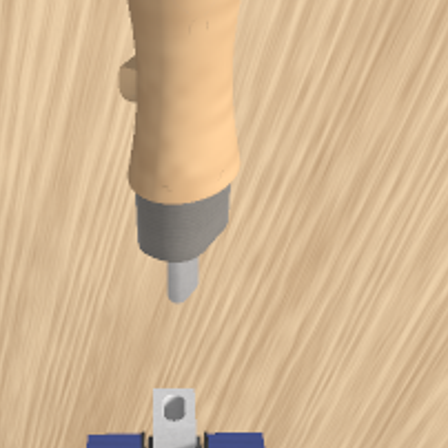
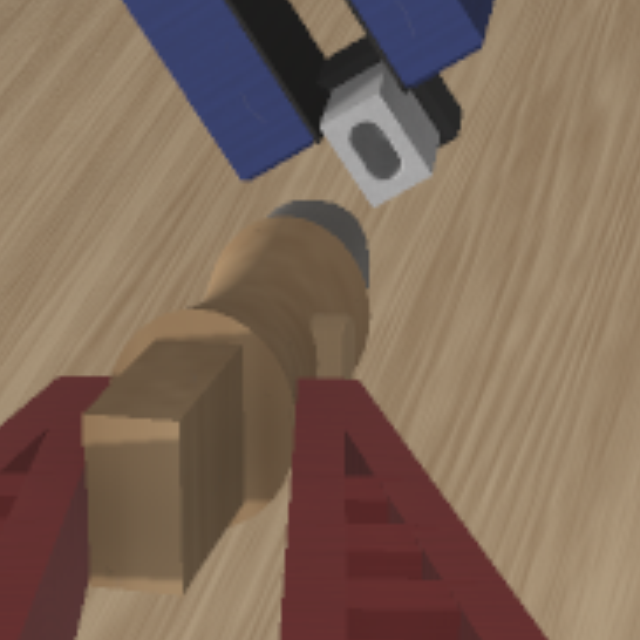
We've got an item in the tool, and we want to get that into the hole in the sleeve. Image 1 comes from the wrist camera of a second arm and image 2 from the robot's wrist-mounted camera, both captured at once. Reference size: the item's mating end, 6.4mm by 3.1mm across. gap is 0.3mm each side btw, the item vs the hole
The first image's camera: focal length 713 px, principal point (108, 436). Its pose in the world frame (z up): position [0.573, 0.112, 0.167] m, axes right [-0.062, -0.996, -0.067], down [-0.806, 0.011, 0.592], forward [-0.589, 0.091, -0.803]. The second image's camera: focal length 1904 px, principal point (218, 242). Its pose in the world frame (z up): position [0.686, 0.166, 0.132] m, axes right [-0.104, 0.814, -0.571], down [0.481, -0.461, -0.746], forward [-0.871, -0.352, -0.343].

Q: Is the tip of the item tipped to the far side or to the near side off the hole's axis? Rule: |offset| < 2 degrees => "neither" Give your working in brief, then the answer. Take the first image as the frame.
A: If it were straight, the item would be seen about 58° from end-on
It's seen about 49° from end-on
Its back end leans 58 - 49 = 9° to the near side, so its tip points to the far side
Answer: far side
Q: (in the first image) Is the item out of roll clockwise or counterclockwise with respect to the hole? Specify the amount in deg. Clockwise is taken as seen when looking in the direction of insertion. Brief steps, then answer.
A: Across its tip, its midline runs from (174, 288) to (191, 294)
Matched to the hole, that would run from (173, 291) to (192, 290)
So it's rolled about 31° clockwise
Answer: 31 degrees clockwise
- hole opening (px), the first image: (174, 407)
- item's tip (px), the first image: (183, 291)
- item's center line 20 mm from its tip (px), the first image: (183, 179)
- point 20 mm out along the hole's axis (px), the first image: (173, 315)
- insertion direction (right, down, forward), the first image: [0.07, 0.73, 0.68]
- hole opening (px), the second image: (375, 151)
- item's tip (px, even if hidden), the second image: (339, 247)
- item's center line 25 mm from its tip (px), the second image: (279, 322)
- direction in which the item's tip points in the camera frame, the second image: [0.26, -0.25, 0.93]
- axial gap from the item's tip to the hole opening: 24.3 mm
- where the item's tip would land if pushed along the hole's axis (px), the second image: (364, 160)
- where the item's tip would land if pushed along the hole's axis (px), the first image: (182, 406)
